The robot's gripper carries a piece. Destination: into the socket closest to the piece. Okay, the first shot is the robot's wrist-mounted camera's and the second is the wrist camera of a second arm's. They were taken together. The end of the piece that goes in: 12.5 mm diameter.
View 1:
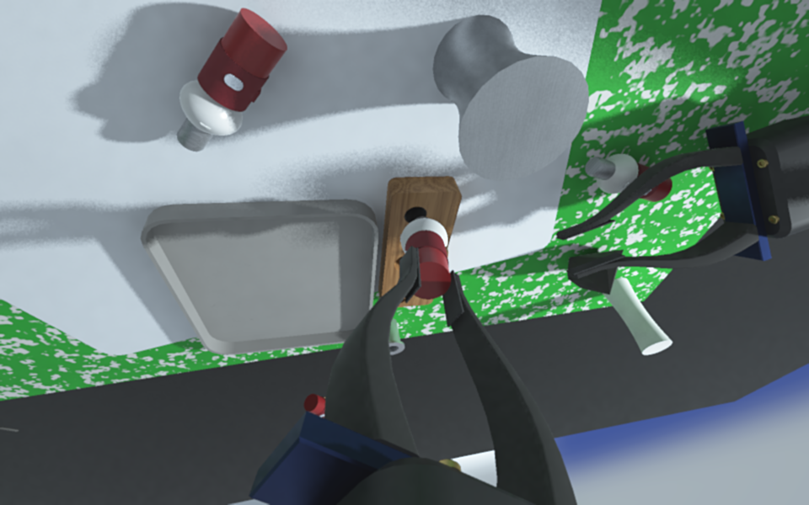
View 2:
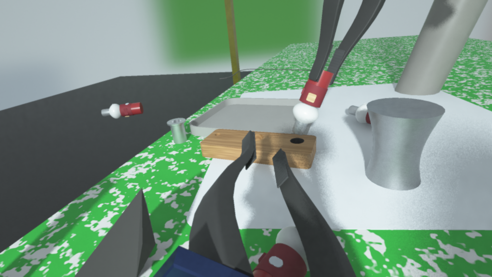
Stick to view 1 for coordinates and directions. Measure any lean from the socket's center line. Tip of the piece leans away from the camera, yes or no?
Yes
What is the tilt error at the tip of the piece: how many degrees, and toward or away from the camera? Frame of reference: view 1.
23.0° away from the camera
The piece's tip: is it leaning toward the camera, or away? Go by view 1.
away
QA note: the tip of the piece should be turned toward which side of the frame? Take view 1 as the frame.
Left
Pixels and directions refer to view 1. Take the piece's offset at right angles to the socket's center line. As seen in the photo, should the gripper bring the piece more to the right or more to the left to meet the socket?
It should bring it more to the left.
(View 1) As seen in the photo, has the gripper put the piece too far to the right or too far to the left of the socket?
It has put it too far to the right.
